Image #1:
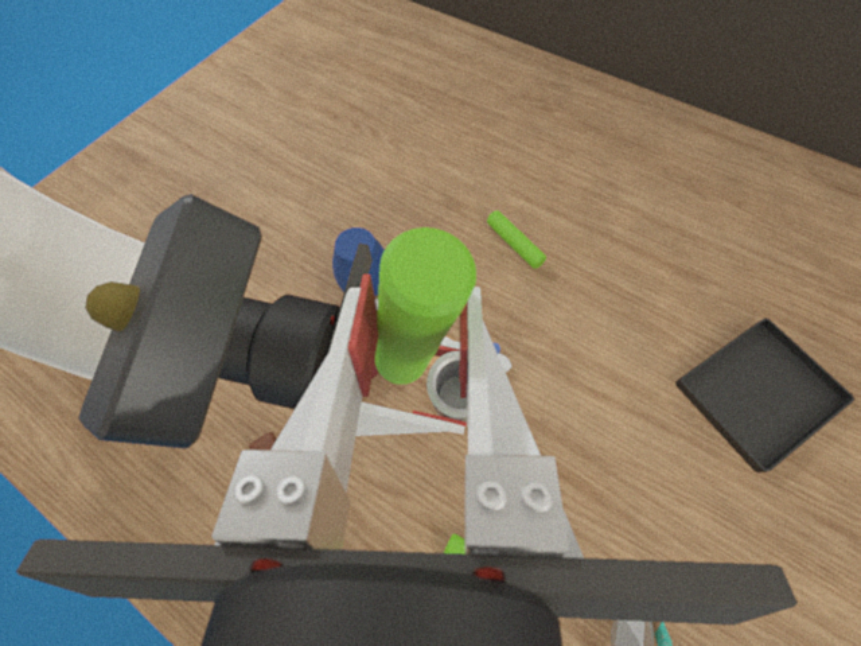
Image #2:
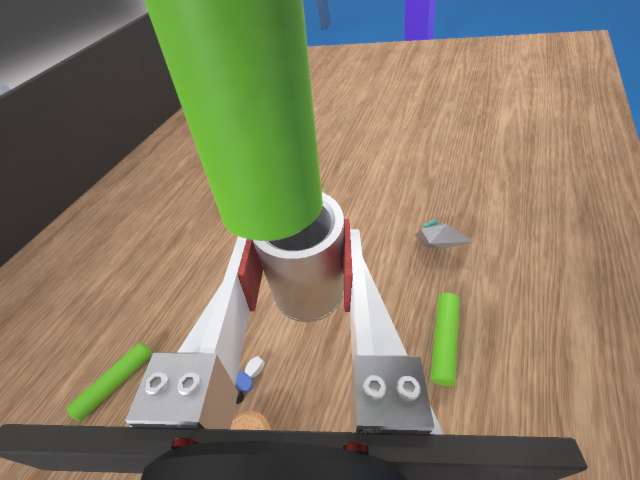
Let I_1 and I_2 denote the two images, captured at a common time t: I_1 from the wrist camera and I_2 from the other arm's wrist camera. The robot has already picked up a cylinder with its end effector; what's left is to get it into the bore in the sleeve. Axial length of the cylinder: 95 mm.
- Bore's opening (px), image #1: (460, 383)
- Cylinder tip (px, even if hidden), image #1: (401, 359)
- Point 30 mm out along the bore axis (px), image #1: (460, 371)
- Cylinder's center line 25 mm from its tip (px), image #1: (405, 345)
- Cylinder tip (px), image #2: (274, 214)
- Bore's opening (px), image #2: (296, 220)
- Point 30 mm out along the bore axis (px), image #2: (283, 149)
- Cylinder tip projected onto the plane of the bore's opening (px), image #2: (291, 284)
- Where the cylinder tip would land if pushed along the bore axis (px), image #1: (408, 373)
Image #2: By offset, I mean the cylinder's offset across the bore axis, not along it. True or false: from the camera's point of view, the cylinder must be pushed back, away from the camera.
True
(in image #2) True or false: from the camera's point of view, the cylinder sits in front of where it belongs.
True
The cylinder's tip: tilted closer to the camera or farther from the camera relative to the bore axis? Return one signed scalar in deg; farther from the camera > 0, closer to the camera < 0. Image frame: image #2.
-11
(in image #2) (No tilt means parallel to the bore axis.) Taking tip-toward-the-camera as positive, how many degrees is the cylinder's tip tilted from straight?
11 degrees
